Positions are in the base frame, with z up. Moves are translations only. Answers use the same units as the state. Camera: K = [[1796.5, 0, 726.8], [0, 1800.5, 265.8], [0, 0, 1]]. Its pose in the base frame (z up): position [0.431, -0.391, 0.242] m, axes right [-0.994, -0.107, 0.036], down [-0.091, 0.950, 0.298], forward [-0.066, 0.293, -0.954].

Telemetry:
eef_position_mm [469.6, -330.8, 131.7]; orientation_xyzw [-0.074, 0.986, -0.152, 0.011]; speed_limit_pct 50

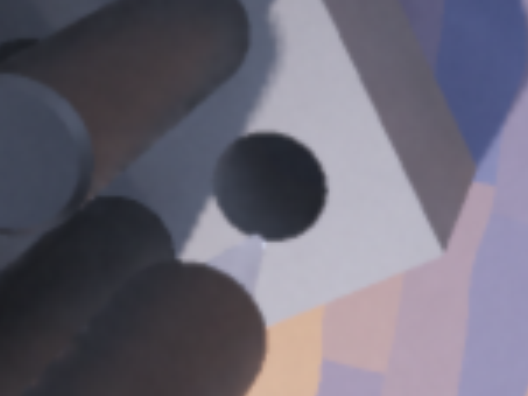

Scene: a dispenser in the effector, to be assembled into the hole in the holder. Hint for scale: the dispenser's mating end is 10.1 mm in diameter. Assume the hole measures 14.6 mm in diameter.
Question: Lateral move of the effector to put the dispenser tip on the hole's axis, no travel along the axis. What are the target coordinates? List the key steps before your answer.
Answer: Now at [469.6, -330.8, 131.7]
Move by [5.4, 3.3, 0.0]
x: 469.6 + 5.4 = 475.0
y: -330.8 + 3.3 = -327.5
z: 131.7 + 0.0 = 131.7
So: [475.0, -327.5, 131.7]
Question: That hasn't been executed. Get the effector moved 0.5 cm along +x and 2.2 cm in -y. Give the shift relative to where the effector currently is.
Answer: [5.0, -22.0, 0.0]
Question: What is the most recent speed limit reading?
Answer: 50%
